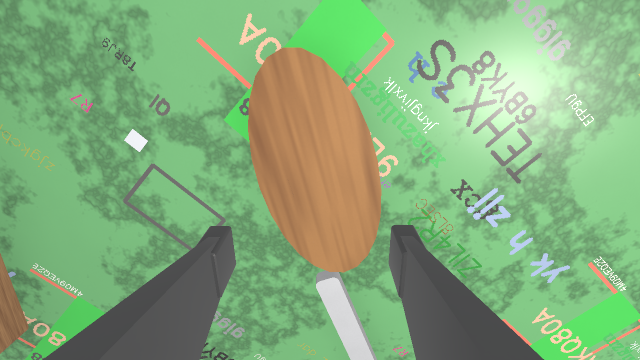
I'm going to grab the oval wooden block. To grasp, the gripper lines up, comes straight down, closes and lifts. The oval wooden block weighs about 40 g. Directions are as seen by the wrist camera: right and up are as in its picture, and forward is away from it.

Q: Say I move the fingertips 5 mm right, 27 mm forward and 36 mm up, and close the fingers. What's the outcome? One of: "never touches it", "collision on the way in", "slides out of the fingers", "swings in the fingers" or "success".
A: collision on the way in

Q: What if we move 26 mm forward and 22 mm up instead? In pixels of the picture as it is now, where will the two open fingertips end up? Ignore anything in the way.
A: (249, 190) and (377, 189)

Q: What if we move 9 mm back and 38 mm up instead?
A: (227, 149) and (394, 148)
